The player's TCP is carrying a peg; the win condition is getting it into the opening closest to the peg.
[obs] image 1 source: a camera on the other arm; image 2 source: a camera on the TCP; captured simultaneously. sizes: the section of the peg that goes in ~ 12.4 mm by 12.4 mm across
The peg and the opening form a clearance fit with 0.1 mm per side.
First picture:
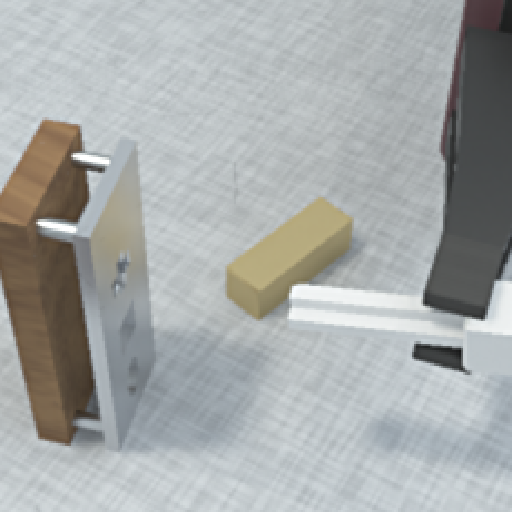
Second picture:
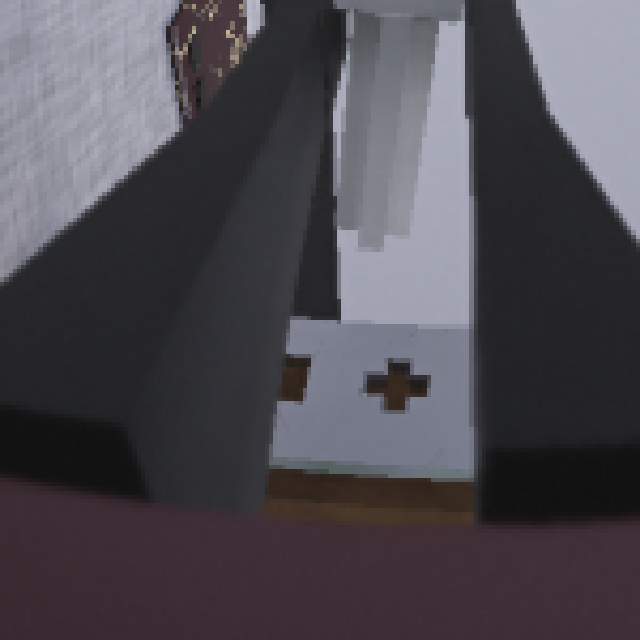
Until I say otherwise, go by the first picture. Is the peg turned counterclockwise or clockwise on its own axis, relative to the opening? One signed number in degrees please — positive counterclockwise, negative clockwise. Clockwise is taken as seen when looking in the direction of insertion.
2.1

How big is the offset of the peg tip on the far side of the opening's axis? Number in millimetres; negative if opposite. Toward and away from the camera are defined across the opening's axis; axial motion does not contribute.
2.4

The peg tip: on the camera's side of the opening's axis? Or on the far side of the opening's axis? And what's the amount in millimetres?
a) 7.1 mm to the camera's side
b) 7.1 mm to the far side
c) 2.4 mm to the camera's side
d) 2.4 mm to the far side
d

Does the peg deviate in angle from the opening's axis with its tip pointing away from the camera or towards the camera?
Away

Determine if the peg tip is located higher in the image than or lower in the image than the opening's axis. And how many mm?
0.4 mm higher
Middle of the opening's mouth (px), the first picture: x=121, y=273
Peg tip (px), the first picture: x=293, y=306
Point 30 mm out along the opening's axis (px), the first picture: x=226, y=294
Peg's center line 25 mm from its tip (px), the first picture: x=384, y=315
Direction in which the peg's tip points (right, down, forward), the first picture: [-0.97, -0.09, 0.22]
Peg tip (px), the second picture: x=372, y=224
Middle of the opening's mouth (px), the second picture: x=396, y=385
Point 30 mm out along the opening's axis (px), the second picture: x=388, y=289
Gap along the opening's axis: 48.4 mm
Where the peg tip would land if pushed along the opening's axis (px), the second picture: x=387, y=391
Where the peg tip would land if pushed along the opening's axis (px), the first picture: x=124, y=272

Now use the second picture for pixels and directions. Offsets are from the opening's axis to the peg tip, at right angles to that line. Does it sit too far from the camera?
No.

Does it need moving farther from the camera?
Yes.
